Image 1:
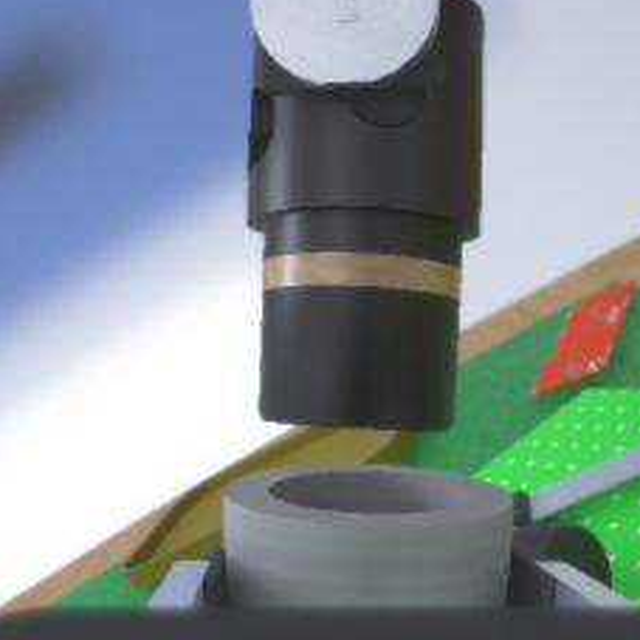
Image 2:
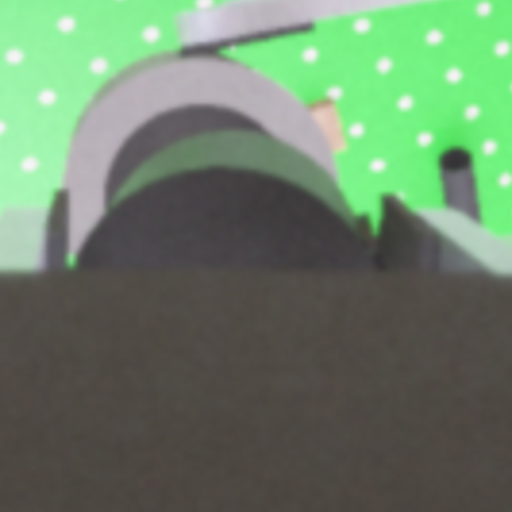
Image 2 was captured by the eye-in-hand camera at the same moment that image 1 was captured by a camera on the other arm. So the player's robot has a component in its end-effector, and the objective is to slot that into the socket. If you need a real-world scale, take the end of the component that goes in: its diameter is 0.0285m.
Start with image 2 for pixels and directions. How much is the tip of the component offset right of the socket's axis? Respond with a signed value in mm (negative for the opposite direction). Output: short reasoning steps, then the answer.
Tip at [237, 224], socket at [201, 201]
Gap along the axis ≈ 10.3 mm
Pushed straight in, it lands at [230, 211]
Its miss has a component of 29.7 px right
Scale that way ≈ 6.46 px/mm
Offset = 29.7 / 6.46 = 4.6 mm
Answer: +4.6

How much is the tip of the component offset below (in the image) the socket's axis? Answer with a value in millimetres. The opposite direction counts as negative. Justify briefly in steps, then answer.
Tip at [237, 224], socket at [201, 201]
Gap along the axis ≈ 10.3 mm
Pushed straight in, it lands at [230, 211]
Its miss has a component of 10.6 px down in the image
Scale that way ≈ 6.39 px/mm
Offset = 10.6 / 6.39 = 1.7 mm
Answer: +1.7

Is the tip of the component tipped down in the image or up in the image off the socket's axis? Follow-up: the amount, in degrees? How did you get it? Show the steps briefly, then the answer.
Tip at [237, 224]
30 mm back along its center line: [231, 265]
If it were straight, that would be at [260, 268]
The difference has a component of 2.1 px up in the image
At about 7.83 px/mm, that's 2.1 / 7.83 = 0.3 mm
Its rear end leans asin(0.3 / 30) = 1° that way, so its tip points down in the image
Answer: down, 1°

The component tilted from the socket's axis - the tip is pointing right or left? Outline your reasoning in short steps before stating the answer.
Tip at [237, 224]
30 mm back along its center line: [231, 265]
If it were straight, that would be at [260, 268]
The difference has a component of 29.3 px left
At about 7.96 px/mm, that's 29.3 / 7.96 = 3.7 mm
Its rear end leans asin(3.7 / 30) = 7° that way, so its tip points right
Answer: right

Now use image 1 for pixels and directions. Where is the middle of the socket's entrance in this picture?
[368, 490]

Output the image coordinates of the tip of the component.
[355, 426]

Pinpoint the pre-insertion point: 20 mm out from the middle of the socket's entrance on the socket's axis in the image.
[372, 357]

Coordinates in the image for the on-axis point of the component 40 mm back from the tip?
[366, 154]

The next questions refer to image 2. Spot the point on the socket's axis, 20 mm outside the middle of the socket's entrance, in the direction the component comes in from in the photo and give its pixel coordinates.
[211, 225]

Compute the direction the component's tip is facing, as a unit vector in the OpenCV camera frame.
[0.11, -0.22, 0.97]

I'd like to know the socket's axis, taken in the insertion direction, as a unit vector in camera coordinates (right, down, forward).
[-0.01, -0.23, 0.97]

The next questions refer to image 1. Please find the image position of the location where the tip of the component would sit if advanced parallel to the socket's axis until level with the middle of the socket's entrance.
[353, 496]

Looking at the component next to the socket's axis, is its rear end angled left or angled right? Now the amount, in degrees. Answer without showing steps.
right, 1°
